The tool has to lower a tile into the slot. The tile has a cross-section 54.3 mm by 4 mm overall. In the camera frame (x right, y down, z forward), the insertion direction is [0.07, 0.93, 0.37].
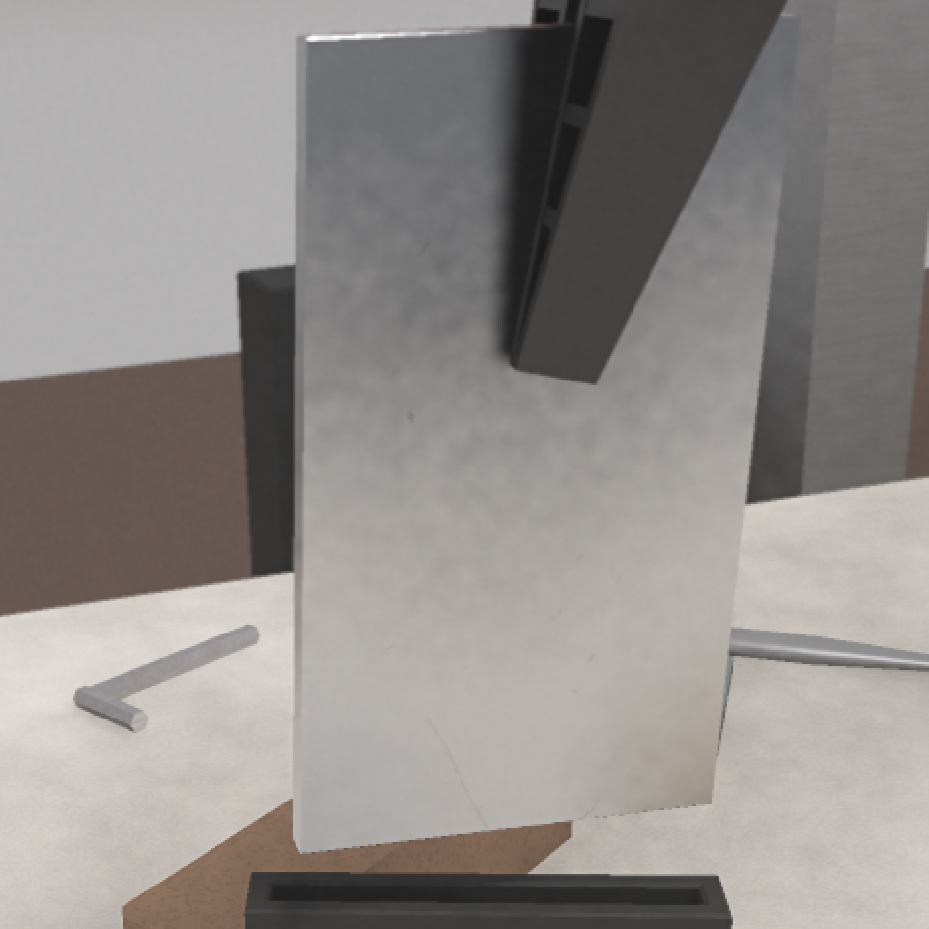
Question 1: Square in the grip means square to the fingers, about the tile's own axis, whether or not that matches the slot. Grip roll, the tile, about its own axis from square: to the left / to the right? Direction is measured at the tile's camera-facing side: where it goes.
right
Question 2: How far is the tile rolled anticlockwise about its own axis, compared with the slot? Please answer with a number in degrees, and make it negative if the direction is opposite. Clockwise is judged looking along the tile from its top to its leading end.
18
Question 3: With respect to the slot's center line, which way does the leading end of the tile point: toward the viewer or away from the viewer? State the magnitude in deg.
away, 1°
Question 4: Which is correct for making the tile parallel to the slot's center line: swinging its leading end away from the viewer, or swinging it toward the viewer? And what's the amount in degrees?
toward, 1°
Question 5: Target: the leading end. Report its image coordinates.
[504, 821]
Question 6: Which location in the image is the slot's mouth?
[481, 892]
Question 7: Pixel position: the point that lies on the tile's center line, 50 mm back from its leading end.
[526, 443]
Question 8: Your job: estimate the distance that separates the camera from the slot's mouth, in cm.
23.0 cm
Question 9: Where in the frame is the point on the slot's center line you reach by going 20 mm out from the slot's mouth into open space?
[482, 752]
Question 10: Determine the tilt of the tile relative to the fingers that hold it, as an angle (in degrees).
13°
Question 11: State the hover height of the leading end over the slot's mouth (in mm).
10.1 mm
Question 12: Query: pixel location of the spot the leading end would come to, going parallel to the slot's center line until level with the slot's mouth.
[503, 891]
